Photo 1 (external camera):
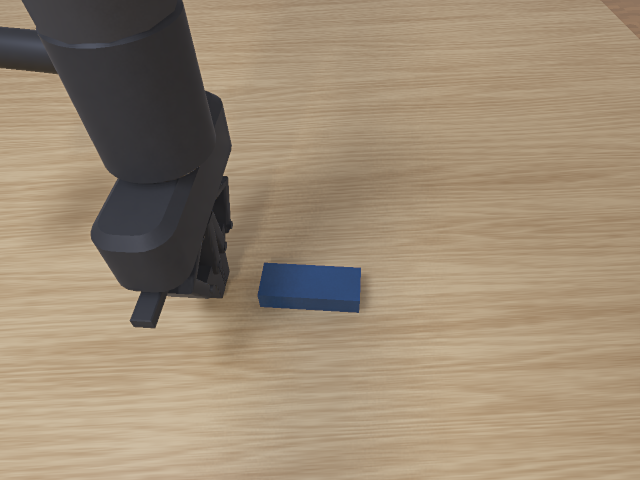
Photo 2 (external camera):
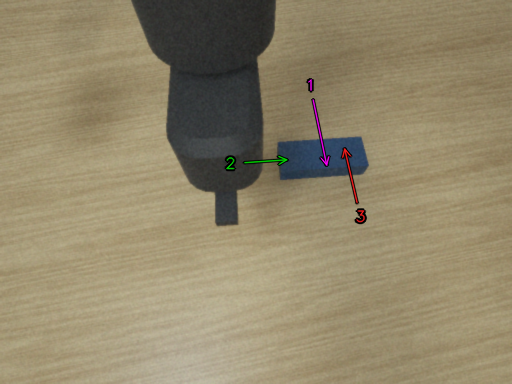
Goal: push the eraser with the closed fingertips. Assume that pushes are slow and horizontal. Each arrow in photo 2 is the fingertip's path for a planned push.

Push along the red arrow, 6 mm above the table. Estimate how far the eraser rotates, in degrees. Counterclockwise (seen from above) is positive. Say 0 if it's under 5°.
46
